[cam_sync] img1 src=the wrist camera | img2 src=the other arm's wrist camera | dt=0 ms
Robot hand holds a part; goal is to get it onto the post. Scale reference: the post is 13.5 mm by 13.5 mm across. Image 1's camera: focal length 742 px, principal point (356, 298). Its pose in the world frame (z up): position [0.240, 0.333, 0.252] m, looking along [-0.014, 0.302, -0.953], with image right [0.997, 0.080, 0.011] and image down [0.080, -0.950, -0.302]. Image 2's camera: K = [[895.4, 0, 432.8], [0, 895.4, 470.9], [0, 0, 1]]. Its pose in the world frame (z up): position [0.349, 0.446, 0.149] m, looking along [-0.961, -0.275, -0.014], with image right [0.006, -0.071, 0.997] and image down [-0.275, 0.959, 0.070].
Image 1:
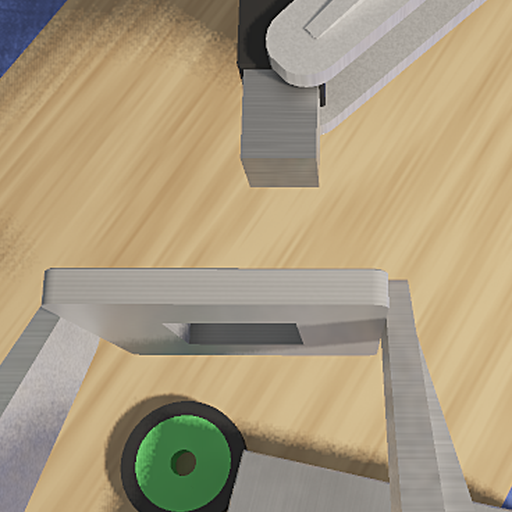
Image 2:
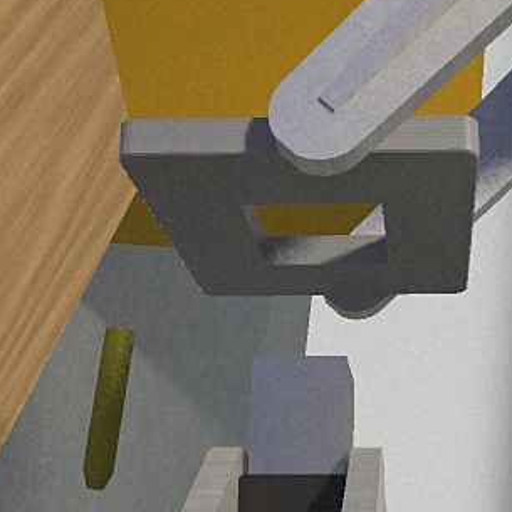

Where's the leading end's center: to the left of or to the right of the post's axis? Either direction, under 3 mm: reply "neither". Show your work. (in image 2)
Leading end at (319, 236), post at (306, 369)
Gap along the axis ≈ 25.3 mm
Pushed straight on, it lands at (315, 383)
Its miss has a component of 9.9 px right
Scale that way ≈ 6.47 px/mm
Offset = 9.9 / 6.47 = 1.5 mm
Final answer: neither

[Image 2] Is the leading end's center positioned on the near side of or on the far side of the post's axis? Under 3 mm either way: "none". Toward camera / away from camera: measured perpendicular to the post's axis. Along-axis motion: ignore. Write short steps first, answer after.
Image 2: leading end at (319, 236), post at (306, 369)
Image 1: leading end at (239, 304), post at (281, 173)
Let g be the gap along the axis, d the offset away from image 2's camera, and s the offset to the right in image 2
s ≈ 1.5 mm
In image 2 it looks 22.1 mm out along the axis: 0.95 g - 0.3 d = 22.1
In image 1 it looks -7.0 mm across the axis (right is positive): -0.97 d - 0.23 s = -7.0
Solving: g = 25.4 mm, d = 6.9 mm
Final answer: Far side

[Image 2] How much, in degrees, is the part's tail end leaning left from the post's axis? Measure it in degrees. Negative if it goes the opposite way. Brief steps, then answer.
Leading end at (319, 236)
10 mm back along its center line: (320, 180)
If it were straight, that would be at (321, 180)
The difference has a component of 0.7 px left
At about 6.03 px/mm, that's 0.7 / 6.03 = 0.1 mm
Its tail end leans asin(0.1 / 10) = 1° that way, so its leading end points right
Final answer: 1
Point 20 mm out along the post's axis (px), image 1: (279, 276)
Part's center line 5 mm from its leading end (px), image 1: (238, 332)
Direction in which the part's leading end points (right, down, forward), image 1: [0.00, -0.98, 0.22]
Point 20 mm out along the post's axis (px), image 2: (309, 247)
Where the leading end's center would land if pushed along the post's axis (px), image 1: (244, 172)

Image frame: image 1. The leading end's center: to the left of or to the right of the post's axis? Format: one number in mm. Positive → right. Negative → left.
-7.0
